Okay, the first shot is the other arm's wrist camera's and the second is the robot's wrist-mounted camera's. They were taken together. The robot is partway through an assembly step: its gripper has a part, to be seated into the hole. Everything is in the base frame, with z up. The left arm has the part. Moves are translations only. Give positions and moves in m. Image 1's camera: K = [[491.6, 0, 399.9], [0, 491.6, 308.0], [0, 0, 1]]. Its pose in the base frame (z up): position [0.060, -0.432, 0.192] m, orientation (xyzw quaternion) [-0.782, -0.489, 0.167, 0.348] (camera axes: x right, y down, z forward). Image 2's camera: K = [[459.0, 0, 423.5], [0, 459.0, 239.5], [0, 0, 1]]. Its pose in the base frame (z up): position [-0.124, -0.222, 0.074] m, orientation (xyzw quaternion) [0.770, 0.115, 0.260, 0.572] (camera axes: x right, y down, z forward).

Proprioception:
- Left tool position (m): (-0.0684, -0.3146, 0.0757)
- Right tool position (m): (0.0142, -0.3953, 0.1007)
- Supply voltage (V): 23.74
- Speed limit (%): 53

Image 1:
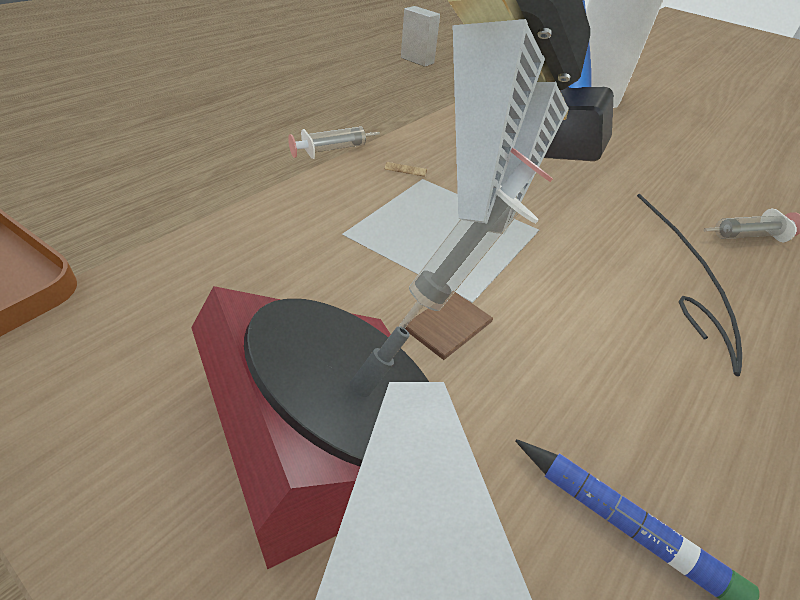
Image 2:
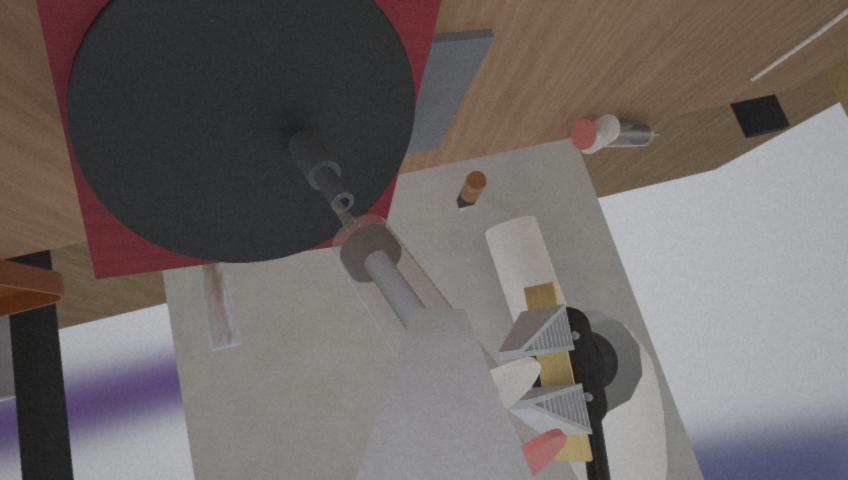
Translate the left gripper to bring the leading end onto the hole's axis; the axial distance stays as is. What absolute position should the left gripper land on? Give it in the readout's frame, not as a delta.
(-0.0658, -0.3149, 0.0759)
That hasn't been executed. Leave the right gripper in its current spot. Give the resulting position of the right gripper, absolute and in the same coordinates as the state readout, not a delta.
(0.0142, -0.3953, 0.1007)
